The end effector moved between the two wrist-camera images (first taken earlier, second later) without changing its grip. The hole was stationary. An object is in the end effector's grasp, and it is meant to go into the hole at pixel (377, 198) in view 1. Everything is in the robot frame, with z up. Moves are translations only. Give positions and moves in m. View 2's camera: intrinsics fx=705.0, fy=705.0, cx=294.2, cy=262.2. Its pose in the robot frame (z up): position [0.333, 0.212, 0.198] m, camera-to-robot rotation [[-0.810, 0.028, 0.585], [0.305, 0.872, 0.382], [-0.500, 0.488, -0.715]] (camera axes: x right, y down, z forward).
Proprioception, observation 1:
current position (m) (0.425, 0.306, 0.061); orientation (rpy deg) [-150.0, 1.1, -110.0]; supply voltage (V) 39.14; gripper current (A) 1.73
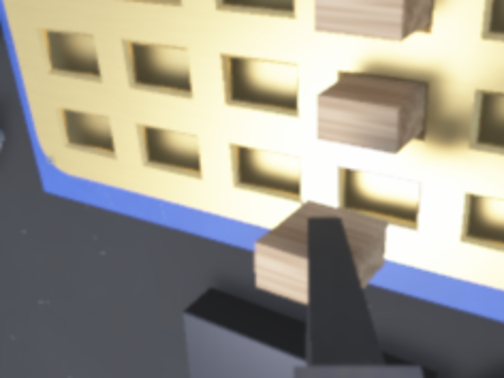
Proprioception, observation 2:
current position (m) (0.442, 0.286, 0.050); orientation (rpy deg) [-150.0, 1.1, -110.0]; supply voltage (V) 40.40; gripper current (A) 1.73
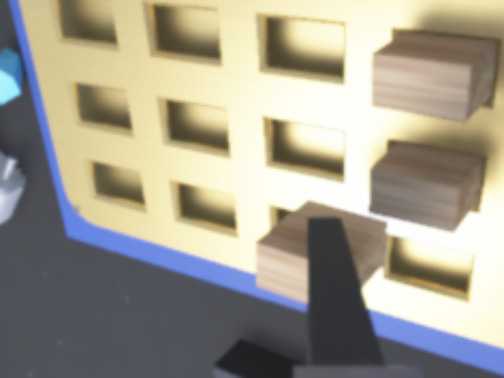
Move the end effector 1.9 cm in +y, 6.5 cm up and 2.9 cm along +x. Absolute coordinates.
(0.471, 0.305, 0.115)
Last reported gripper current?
1.73 A
